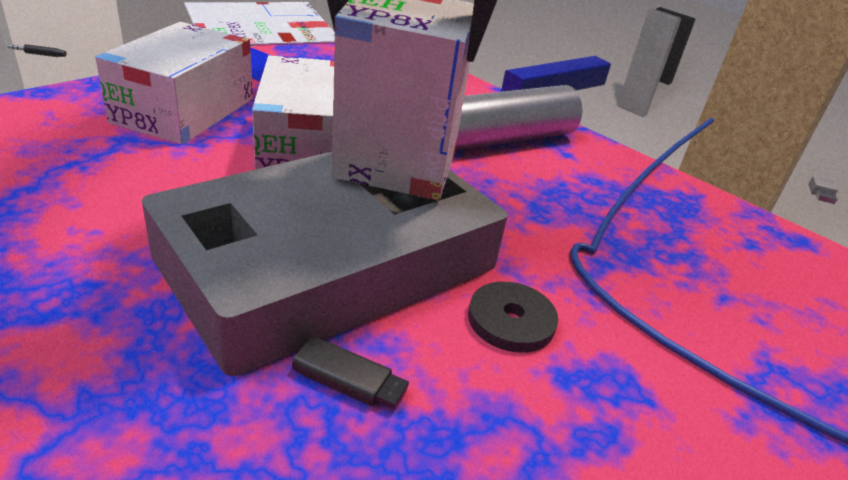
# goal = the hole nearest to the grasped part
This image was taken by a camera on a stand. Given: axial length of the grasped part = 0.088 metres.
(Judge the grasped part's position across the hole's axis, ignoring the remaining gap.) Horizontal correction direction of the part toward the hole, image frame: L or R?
R

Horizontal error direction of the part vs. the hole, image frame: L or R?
L

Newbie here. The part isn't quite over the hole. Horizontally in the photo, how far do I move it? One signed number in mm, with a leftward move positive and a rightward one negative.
-2.4 mm

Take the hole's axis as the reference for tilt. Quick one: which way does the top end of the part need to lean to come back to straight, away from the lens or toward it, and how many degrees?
Away from the lens, 5°

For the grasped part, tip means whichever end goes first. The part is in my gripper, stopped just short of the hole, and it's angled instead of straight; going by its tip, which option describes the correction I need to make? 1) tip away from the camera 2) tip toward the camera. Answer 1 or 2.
2

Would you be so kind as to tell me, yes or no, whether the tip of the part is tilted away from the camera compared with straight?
Yes

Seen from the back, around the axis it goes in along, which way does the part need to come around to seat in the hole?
Clockwise

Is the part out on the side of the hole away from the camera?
Yes

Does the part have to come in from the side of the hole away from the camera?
Yes
